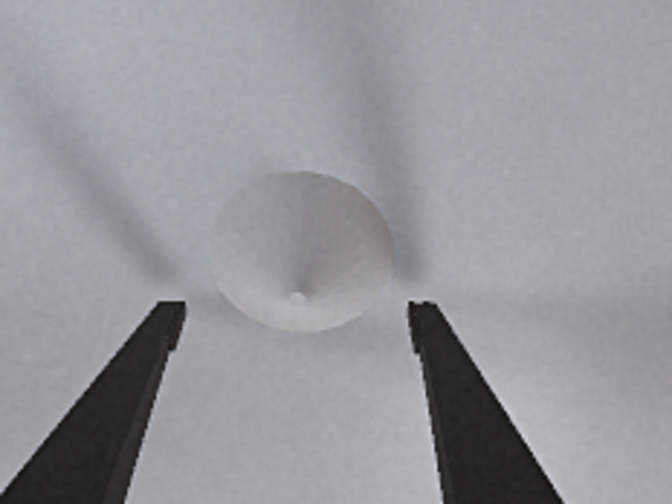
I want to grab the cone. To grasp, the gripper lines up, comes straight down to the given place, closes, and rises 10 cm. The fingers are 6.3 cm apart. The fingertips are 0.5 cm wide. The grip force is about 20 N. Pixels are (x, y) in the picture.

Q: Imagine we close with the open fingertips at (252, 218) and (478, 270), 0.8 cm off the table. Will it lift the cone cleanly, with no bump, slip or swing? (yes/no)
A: no
